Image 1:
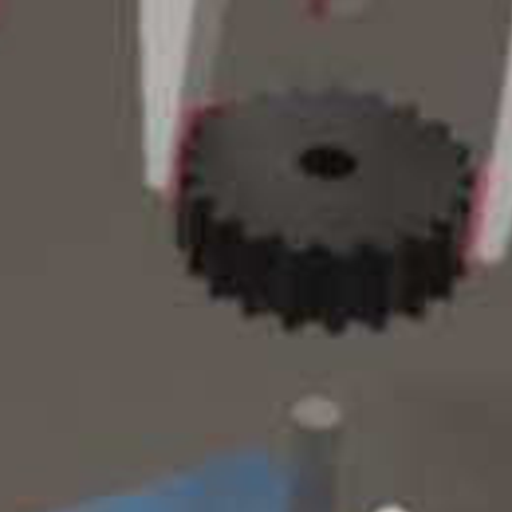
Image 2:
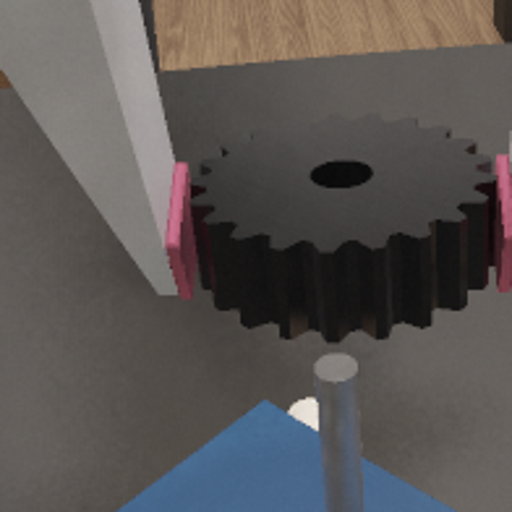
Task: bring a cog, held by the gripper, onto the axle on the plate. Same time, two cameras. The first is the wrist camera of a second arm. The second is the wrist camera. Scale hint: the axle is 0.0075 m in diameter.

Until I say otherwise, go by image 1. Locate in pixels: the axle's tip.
(317, 412)
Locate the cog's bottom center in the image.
(321, 241)
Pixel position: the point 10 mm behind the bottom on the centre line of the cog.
(325, 186)
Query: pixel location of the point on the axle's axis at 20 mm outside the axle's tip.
(326, 302)
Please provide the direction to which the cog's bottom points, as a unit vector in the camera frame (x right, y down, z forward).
[-0.03, 0.89, 0.45]
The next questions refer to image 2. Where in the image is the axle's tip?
(336, 367)
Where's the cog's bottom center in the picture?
(346, 258)
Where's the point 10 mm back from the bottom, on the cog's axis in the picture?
(343, 200)
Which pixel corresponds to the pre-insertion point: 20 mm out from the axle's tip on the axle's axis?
(330, 272)
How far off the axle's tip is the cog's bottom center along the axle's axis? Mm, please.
27 mm
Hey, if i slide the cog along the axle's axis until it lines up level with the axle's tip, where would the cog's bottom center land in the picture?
(352, 389)
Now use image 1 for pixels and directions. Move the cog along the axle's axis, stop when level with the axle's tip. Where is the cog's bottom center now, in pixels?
(310, 388)
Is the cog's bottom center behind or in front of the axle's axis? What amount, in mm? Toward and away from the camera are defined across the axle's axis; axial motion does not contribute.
Behind, 6 mm
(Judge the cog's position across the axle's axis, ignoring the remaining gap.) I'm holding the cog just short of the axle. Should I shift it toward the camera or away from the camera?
I should shift it toward the camera.
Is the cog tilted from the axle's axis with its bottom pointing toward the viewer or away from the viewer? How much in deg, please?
Away, 5 degrees
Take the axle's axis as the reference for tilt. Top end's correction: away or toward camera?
away
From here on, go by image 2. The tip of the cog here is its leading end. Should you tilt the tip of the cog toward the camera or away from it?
away
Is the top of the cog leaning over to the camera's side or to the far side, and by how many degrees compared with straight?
To the far side, 5 degrees.
